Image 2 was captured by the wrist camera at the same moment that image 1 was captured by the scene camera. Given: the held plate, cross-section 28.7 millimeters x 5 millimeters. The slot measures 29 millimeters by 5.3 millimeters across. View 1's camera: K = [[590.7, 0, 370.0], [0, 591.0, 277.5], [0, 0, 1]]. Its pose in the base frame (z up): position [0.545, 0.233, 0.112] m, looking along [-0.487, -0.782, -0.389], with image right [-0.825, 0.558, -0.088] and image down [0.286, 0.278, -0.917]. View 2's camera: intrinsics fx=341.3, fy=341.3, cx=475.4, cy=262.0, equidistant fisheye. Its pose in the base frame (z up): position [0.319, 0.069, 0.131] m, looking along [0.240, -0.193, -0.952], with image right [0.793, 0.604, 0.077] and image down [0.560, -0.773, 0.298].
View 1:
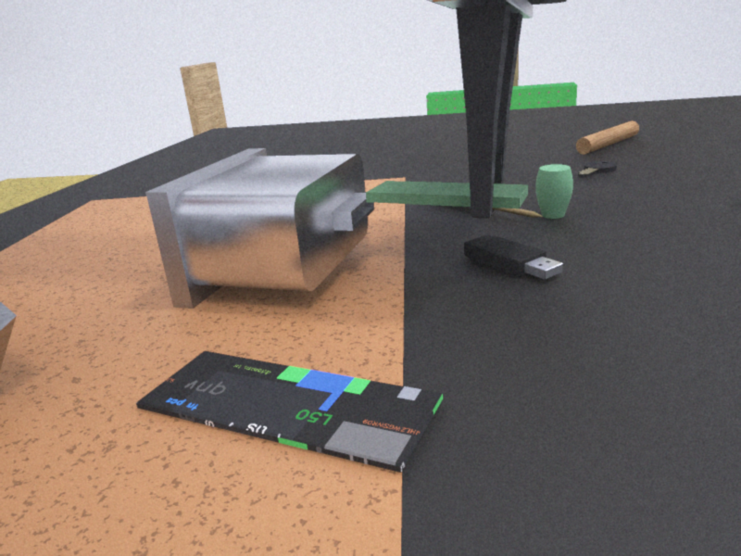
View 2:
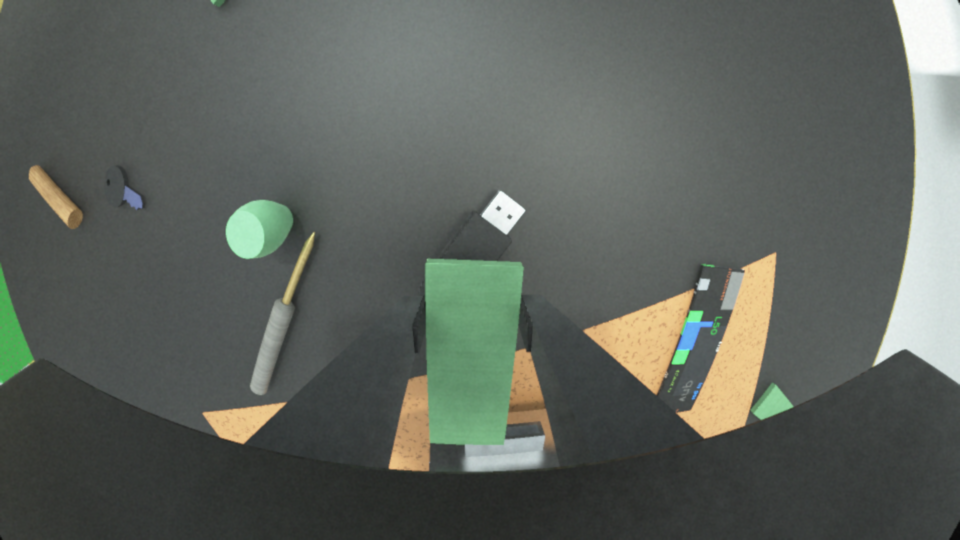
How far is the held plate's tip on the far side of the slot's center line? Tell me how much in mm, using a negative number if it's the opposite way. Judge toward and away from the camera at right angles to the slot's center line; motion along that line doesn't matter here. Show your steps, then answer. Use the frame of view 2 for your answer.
View 2: tip at (466, 440), slot at (504, 431)
View 1: tip at (376, 191), slot at (363, 210)
Let g be the gap along the axis, d the offset away from view 2's camera, and s the offset to the right in view 2
s ≈ -14.9 mm
In view 2 it looks -4.5 mm out along the axis: 0.7 g + 0.71 d + 0.05 s = -4.5
In view 1 it looks -10.0 mm across the axis (down is positive): 0.98 d + 0.19 s = -10.0
Solving: g = 2.1 mm, d = -7.3 mm
=> -7.3
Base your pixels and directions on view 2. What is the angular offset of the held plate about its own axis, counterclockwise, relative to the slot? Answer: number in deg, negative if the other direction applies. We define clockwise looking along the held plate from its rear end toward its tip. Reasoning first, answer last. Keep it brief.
Across its tip, its midline runs from (430, 438) to (503, 440)
Matched to the slot, that would run from (430, 440) to (503, 439)
So it's rolled about 4° clockwise
=> -4
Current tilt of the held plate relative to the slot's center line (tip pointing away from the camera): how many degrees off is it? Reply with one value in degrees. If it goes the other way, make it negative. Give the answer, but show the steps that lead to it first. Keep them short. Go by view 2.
If it were straight, the held plate would be seen about 43° from end-on
It's seen about 44° from end-on
Its rear end leans 44 - 43 = 1° away from the camera, so its tip points toward the camera
=> -1
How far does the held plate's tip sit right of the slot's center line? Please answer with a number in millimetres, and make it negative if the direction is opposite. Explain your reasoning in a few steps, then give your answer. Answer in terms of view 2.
Tip at (466, 440), slot at (504, 431)
Gap along the axis ≈ 2.1 mm
Pushed straight in, it lands at (467, 443)
Its miss has a component of 37.0 px left
Scale that way ≈ 2.48 px/mm
Offset = 37.0 / 2.48 = 14.9 mm
=> -14.9
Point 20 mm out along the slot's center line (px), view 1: (403, 211)
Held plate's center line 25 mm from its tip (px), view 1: (424, 192)
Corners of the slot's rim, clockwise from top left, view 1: (352, 214), (372, 197), (373, 207), (353, 225)
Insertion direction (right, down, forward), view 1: [-0.95, -0.05, 0.32]
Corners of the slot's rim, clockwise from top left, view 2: (468, 429), (537, 424), (539, 432), (469, 438)
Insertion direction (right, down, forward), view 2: [0.00, 0.95, 0.30]
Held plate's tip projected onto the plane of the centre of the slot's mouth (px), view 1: (372, 191)
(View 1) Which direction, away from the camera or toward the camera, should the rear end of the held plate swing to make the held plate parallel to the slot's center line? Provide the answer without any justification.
Away
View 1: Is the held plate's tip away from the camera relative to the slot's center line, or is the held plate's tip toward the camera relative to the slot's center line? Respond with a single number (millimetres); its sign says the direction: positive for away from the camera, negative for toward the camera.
+13.5
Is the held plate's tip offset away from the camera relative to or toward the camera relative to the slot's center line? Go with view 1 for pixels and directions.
Away
